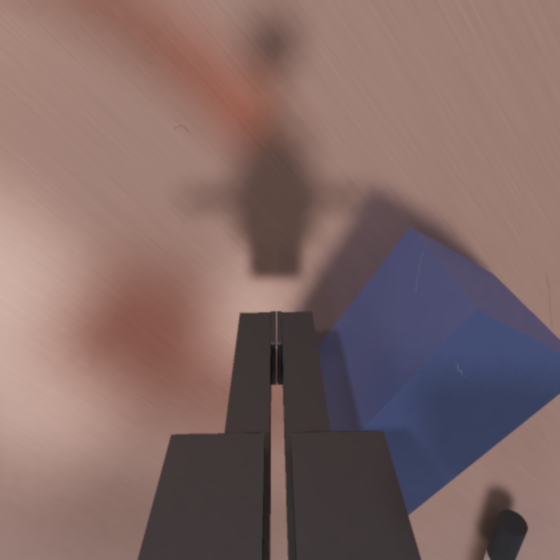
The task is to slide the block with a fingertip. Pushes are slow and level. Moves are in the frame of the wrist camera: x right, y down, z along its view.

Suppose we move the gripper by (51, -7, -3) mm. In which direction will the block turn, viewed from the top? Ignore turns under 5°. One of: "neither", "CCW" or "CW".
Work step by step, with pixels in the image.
The push goes from (276, 331) to (419, 312).
In the image, it goes mostly right.
The center of mass is at (398, 381). Projected to the push's height, it's at (397, 377).
The push's line passes above the center of mass.
Pushing right, above the center of mass, turns it clockwise.
Answer: CW
